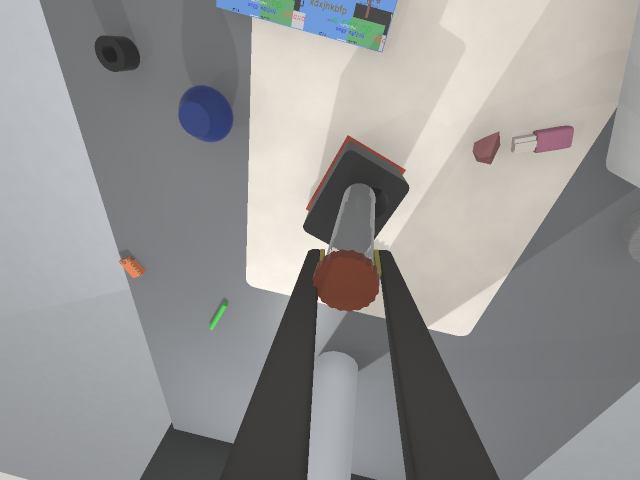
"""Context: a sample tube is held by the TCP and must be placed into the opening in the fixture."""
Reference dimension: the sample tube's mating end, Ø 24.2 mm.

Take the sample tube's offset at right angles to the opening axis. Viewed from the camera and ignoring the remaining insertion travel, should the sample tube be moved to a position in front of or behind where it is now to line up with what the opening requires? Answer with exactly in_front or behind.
behind

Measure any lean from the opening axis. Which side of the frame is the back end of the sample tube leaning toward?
Left

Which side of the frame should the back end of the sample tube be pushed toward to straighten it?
Right

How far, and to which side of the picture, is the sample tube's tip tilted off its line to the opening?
5° to the right

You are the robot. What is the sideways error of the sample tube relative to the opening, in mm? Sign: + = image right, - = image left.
-9 mm

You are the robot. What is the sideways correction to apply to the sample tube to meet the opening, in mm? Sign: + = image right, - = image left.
+9 mm

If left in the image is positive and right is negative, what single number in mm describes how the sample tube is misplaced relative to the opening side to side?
+9 mm

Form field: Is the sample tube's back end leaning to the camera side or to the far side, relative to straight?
The back end leans 3° to the far side.

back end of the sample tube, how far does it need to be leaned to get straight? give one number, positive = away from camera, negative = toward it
-3°

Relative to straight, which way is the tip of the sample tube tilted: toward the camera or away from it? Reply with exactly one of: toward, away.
toward
